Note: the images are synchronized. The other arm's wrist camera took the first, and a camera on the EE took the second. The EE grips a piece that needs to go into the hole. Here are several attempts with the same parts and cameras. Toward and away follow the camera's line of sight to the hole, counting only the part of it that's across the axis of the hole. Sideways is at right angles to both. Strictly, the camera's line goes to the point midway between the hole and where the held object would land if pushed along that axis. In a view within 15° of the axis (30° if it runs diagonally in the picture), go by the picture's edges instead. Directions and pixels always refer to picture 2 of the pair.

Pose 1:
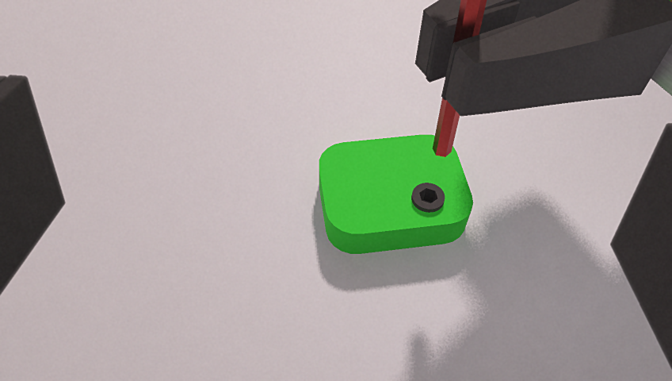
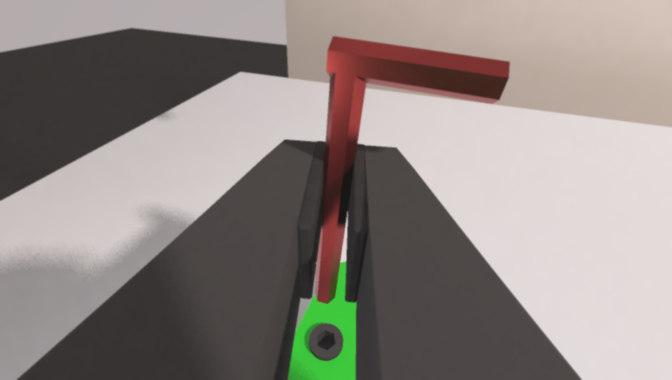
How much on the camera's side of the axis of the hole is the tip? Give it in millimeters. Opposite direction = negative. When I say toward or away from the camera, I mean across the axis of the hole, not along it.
-0.2
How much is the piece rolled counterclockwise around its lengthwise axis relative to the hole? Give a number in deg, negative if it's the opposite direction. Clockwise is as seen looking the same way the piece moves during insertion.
7
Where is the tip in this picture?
[324, 295]
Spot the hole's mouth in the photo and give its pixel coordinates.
[326, 339]

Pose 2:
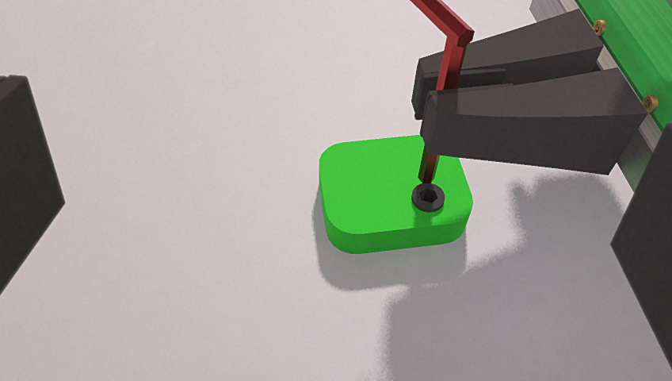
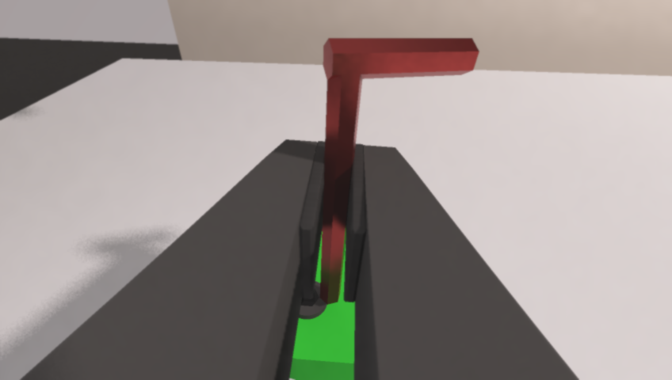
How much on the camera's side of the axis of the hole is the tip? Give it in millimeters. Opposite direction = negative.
0.9
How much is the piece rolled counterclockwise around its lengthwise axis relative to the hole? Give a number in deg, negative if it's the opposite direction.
20
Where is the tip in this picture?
[330, 296]
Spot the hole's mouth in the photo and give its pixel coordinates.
[307, 296]

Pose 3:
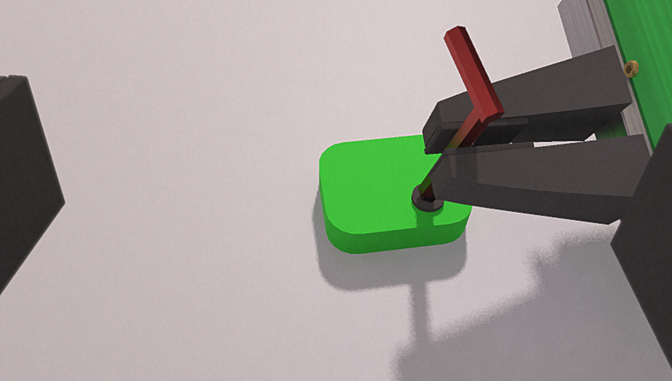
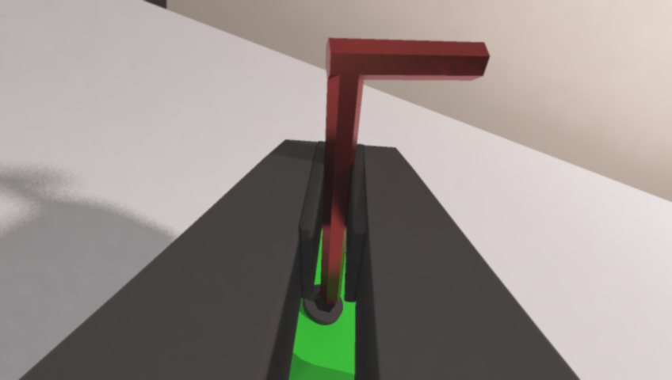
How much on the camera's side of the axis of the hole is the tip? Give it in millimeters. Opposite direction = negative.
-1.4
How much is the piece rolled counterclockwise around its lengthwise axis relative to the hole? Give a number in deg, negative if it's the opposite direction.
12
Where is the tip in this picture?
[330, 296]
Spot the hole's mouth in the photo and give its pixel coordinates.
[324, 301]

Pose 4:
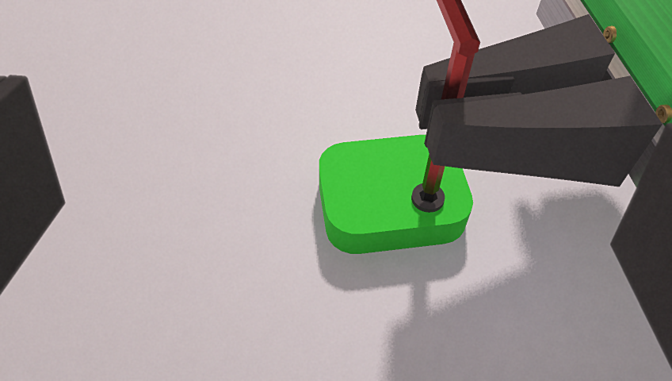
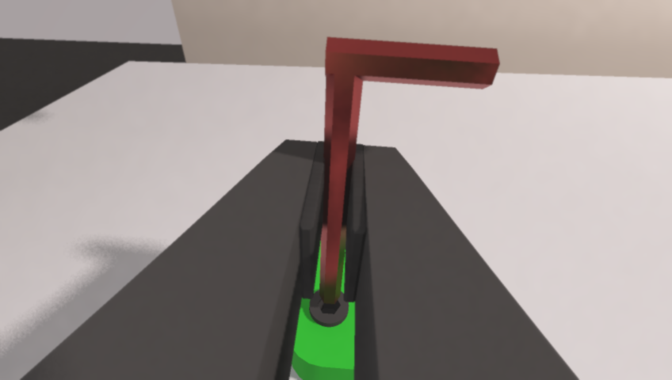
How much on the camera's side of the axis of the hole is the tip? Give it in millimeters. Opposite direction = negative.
0.0
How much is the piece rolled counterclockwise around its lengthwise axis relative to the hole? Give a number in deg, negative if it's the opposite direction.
0
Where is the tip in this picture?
[329, 296]
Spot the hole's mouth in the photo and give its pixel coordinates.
[329, 304]
